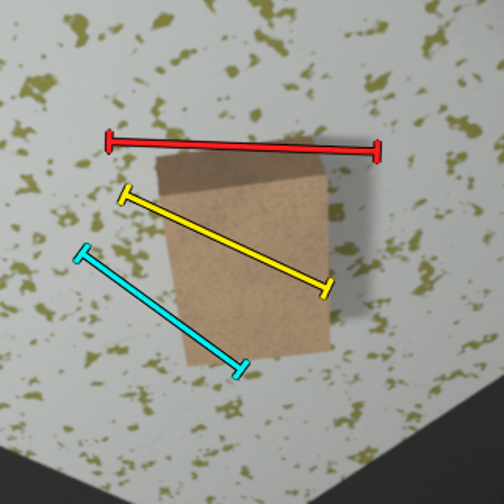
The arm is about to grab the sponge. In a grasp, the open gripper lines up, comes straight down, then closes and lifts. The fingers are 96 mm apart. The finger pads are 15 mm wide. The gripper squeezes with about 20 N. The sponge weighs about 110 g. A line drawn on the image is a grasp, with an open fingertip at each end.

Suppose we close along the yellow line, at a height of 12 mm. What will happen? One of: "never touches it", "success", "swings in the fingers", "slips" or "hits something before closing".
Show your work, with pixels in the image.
Open fingertips: (124, 194) and (327, 288)
Way in: a finger hits the sponge at (322, 326).
Answer: hits something before closing
